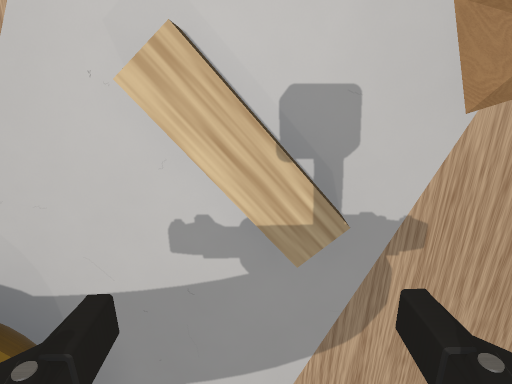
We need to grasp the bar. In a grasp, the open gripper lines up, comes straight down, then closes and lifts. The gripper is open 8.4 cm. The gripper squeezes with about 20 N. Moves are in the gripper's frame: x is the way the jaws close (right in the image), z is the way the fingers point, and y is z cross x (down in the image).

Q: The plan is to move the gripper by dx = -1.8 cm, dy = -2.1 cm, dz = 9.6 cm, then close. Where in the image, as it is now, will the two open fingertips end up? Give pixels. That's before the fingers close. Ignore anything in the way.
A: [148, 168] and [296, 165]

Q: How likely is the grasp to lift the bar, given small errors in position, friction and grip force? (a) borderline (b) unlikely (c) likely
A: b
